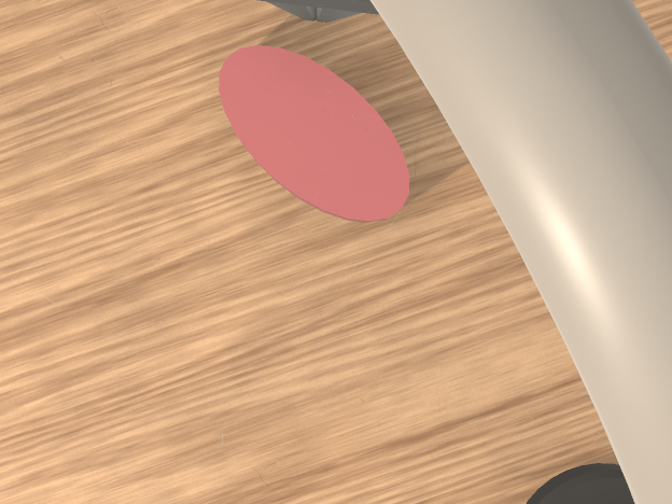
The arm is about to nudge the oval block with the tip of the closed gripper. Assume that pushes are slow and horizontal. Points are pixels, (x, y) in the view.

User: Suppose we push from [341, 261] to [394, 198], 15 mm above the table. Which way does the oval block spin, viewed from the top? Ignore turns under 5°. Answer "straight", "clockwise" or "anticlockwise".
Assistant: anticlockwise
